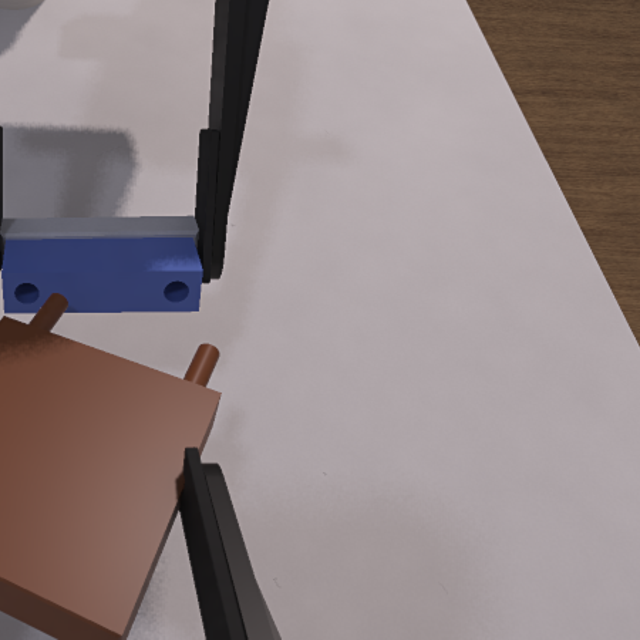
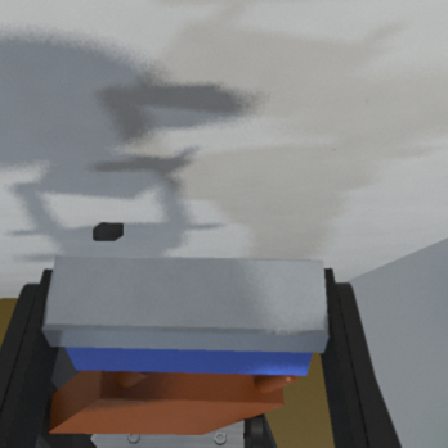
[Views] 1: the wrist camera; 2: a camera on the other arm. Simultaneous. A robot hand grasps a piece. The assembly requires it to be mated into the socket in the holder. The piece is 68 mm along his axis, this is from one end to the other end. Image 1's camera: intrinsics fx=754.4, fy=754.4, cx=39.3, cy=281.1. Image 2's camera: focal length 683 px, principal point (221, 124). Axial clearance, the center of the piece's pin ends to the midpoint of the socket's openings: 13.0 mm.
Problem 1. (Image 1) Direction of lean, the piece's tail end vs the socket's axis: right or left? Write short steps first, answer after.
Leading end at (132, 324)
50 mm back along its center line: (29, 495)
If it were straight, that would be at (155, 500)
The difference has a component of 126.2 px left
At about 5.94 px/mm, that's 126.2 / 5.94 = 21.2 mm
Its tail end leans asin(21.2 / 50) = 25° that way, so its leading end points right
So: left

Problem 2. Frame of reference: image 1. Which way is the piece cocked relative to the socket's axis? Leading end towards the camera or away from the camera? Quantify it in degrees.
towards, 2 degrees

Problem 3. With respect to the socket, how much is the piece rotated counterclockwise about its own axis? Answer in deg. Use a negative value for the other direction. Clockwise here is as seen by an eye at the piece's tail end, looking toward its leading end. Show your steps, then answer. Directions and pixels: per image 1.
Across its leading end, its midline runs from (50, 297) to (220, 354)
Matched to the socket, that would run from (50, 303) to (221, 347)
So it's rolled about 5° clockwise
So: -5

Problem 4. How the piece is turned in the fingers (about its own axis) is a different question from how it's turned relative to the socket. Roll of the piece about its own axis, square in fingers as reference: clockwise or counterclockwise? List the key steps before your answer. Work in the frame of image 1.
Across its leading end, its midline runs from (50, 297) to (220, 354)
Square in the fingers, that would run from (50, 301) to (221, 349)
So it's rolled about 4° clockwise
So: clockwise
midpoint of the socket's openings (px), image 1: (101, 292)
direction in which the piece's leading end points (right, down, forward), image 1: [0.44, -0.55, 0.71]
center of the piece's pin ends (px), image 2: (222, 366)
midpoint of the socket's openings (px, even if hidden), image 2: (192, 344)
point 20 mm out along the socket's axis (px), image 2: (195, 376)
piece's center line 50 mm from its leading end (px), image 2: (148, 405)
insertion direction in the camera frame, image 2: [-0.01, -0.62, -0.78]
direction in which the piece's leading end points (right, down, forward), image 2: [0.41, -0.49, -0.77]
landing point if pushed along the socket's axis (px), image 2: (222, 345)
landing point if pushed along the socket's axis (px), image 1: (127, 292)

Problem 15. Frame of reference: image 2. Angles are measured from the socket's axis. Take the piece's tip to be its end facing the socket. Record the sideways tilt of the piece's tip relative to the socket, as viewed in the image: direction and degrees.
Right, 24°

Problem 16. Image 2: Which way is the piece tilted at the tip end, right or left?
Right
